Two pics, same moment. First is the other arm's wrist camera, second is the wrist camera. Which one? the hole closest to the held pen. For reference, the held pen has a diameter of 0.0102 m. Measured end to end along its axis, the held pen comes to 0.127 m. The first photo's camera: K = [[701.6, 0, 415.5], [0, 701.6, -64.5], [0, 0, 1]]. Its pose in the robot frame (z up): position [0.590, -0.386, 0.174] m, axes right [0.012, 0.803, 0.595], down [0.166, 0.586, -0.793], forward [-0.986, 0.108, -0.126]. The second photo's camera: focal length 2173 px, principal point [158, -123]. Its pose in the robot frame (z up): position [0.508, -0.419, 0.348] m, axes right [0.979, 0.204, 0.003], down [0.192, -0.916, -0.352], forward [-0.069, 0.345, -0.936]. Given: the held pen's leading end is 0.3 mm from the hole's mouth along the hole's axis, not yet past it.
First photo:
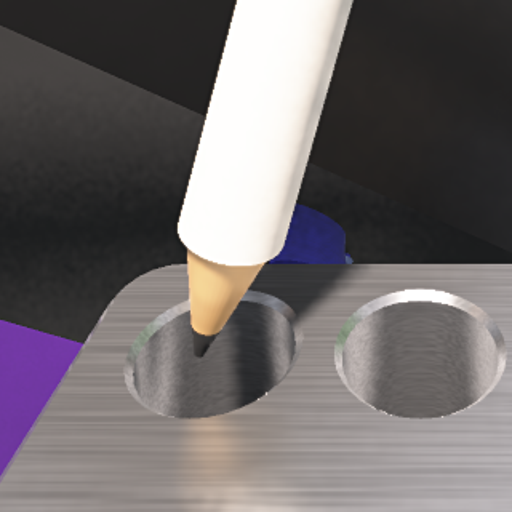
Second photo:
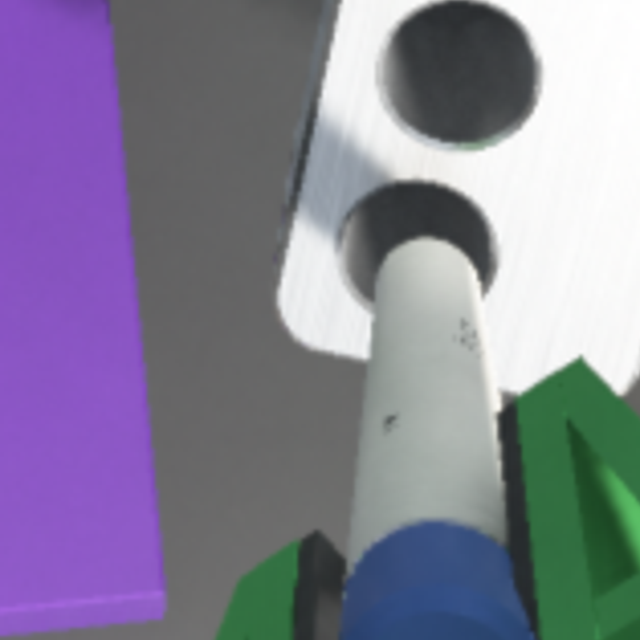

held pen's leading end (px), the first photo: [199, 353]
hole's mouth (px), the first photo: [216, 346]
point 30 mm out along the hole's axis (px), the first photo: [201, 61]
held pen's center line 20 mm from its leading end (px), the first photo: [250, 167]
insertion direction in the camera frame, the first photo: [0.00, 0.99, 0.17]
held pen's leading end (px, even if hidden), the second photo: [426, 269]
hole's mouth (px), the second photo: [417, 254]
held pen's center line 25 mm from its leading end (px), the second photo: [427, 311]
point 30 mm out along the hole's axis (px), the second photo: [415, 393]
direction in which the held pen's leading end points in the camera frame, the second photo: [0.12, 0.02, 0.99]
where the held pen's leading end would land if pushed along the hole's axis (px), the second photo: [426, 268]
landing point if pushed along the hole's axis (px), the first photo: [199, 356]
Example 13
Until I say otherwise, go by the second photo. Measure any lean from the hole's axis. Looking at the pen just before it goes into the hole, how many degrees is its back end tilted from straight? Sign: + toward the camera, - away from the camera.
+16°
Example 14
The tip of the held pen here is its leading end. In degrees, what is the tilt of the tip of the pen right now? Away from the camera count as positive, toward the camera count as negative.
+16°
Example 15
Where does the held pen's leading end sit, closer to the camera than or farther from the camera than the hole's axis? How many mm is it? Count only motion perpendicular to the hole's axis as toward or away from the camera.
1.6 mm farther
